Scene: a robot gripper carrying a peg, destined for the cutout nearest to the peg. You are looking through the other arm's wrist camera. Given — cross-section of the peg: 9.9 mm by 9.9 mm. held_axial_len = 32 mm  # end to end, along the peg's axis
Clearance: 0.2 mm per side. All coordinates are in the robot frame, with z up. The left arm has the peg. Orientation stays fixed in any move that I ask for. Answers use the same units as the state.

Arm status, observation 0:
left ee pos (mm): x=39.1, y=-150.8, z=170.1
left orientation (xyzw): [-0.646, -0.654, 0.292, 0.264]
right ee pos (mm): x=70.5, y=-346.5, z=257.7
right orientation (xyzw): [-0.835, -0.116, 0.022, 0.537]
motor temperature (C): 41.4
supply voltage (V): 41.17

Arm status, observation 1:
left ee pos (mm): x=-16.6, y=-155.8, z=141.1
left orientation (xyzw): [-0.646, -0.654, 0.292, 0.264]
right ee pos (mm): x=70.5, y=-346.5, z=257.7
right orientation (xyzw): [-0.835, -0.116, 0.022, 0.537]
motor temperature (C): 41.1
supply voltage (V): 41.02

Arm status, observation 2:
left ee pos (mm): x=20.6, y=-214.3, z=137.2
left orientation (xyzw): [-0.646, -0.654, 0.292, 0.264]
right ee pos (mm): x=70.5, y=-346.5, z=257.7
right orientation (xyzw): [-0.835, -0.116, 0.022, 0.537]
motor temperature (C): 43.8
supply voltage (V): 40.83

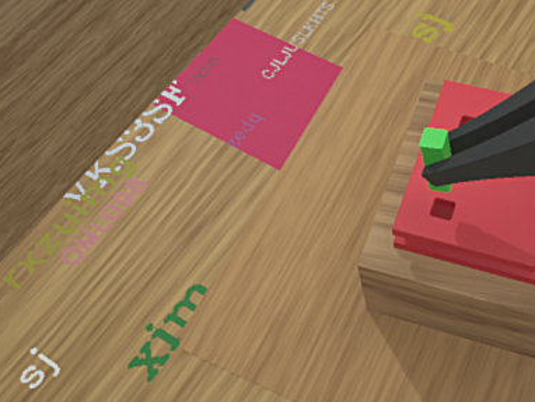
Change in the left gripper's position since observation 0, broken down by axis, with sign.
x=-18.5, y=-63.5, z=-32.9
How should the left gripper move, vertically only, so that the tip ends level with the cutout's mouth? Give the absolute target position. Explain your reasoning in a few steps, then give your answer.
Now at x=20.6, y=-214.3, z=137.2
Move by x=0.0, y=0.0, z=-18.8
x: 20.6 + 0.0 = 20.6
y: -214.3 + 0.0 = -214.3
z: 137.2 - 18.8 = 118.4
=> x=20.6, y=-214.3, z=118.4
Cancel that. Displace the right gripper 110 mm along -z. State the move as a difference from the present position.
x=0.0, y=0.0, z=-110.0
